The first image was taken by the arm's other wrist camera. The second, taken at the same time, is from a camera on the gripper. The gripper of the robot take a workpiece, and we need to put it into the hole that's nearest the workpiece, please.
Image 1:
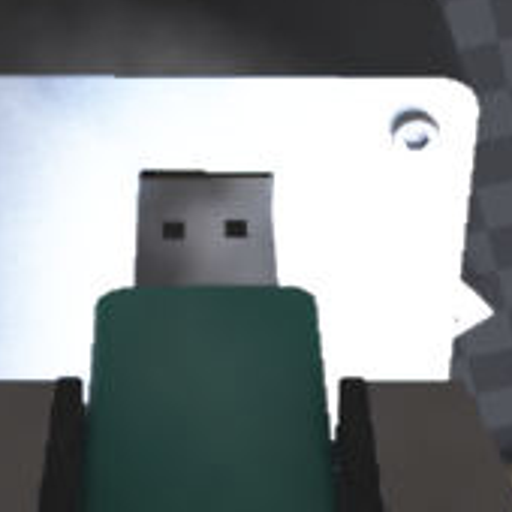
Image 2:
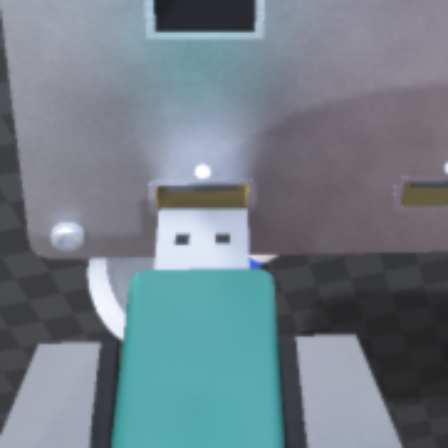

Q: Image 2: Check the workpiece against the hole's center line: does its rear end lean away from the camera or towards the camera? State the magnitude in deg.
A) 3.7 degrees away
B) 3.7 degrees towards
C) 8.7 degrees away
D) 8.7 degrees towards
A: D
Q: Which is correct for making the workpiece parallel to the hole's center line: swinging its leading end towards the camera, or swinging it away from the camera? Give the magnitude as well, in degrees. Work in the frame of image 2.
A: 8.7 degrees towards
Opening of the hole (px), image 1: (205, 191)
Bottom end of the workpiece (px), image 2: (203, 221)
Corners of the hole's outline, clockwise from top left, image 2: (156, 185), (248, 183), (247, 208), (156, 210)
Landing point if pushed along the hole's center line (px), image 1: (204, 175)
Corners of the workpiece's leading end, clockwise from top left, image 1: (136, 177), (271, 175), (270, 209), (138, 211)
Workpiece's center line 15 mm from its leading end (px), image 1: (206, 347)
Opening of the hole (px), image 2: (202, 197)
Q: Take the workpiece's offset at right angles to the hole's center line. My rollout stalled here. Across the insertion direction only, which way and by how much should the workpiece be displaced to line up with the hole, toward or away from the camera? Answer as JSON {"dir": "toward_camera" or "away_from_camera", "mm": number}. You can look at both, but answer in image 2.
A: {"dir": "toward_camera", "mm": 1.9}
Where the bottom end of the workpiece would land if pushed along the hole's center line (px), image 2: (203, 206)
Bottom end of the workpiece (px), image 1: (204, 193)
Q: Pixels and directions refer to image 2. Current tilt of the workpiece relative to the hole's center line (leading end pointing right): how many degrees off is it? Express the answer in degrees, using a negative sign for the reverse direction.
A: 1.0
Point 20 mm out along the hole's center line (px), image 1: (204, 373)
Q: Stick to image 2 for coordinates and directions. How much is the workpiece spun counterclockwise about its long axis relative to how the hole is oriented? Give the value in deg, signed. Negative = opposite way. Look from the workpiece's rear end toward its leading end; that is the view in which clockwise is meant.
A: 0.4
